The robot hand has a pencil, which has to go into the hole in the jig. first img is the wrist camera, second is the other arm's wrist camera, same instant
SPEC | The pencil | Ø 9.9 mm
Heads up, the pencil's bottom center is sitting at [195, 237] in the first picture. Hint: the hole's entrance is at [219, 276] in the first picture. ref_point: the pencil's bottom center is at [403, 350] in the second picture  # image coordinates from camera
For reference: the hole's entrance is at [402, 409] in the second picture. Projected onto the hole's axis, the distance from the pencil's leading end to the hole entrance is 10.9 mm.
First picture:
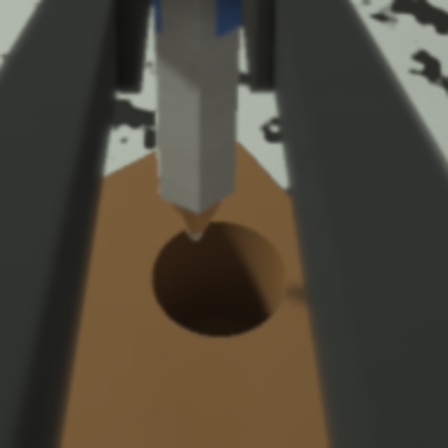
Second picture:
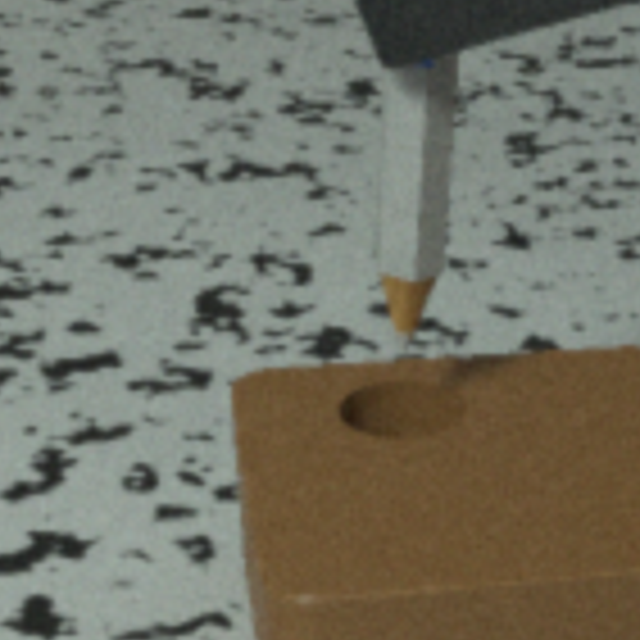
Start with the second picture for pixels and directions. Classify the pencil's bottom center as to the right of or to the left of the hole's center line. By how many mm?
right, 0.4 mm
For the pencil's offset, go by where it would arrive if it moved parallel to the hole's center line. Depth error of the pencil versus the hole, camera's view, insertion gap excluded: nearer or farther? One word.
nearer
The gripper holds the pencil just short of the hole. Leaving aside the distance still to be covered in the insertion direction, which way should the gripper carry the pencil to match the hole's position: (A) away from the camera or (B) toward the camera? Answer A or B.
A
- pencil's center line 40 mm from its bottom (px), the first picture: [195, 17]
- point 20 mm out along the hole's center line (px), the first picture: [221, 174]
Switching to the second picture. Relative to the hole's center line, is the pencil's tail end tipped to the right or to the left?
right
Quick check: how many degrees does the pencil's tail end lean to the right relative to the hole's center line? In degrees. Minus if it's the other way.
4
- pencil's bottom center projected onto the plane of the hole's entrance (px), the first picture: [194, 290]
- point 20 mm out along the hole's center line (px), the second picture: [398, 275]
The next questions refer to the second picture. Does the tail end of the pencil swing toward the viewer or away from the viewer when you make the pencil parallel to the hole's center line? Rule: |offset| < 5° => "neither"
neither
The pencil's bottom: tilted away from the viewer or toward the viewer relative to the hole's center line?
away
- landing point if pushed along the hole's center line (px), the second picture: [405, 421]
